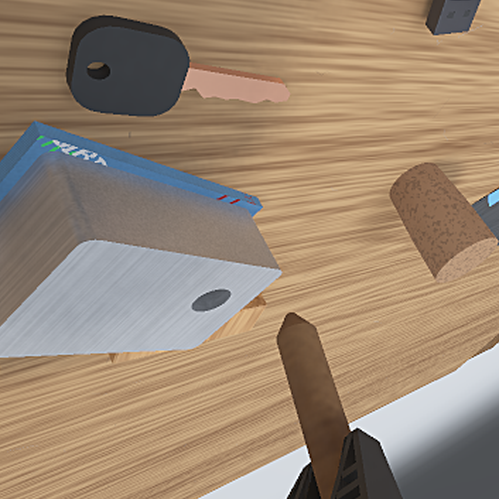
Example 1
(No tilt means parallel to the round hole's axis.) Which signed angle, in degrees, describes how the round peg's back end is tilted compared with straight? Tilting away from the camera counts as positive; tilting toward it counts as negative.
-10.1°
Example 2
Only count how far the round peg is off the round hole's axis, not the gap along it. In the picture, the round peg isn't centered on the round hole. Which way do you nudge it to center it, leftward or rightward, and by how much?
Leftward, 15.0 mm
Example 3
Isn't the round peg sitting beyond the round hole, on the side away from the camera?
No
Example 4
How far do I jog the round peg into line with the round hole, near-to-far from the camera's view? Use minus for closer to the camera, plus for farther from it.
+29.3 mm
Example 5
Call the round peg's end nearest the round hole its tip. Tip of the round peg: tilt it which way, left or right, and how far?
9.8° to the left
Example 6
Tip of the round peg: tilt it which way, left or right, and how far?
9.8° to the left
